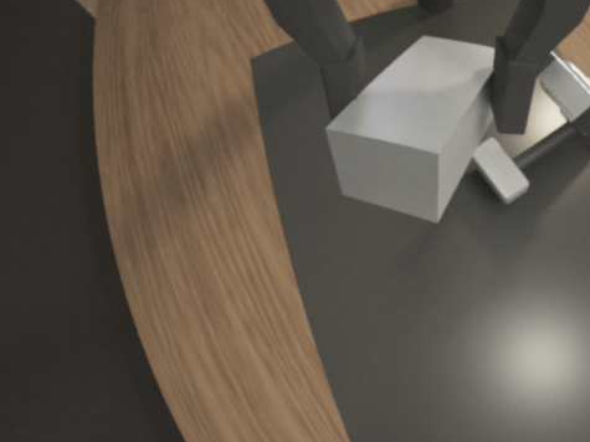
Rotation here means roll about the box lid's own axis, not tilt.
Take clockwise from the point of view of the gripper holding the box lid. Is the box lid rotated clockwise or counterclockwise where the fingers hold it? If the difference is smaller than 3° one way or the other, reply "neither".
Clockwise
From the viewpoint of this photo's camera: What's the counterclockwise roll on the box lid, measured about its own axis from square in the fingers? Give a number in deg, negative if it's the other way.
-23
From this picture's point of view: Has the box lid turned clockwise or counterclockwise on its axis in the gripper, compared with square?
Clockwise
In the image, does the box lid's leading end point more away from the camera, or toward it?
Away
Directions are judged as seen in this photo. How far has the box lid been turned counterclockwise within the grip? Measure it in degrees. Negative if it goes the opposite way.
-23
